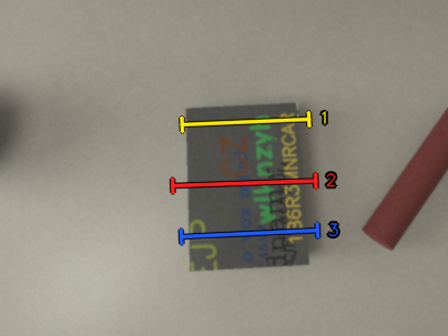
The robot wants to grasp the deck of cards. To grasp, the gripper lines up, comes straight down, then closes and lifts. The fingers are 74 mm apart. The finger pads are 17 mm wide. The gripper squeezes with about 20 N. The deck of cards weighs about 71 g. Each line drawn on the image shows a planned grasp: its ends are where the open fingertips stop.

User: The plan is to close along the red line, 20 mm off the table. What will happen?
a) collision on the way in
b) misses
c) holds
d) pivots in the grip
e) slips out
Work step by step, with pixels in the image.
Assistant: Open fingertips: (172, 185) and (315, 180)
Way in: clear.
Between the pads: nothing. They close 3 mm short of it.
Answer: b
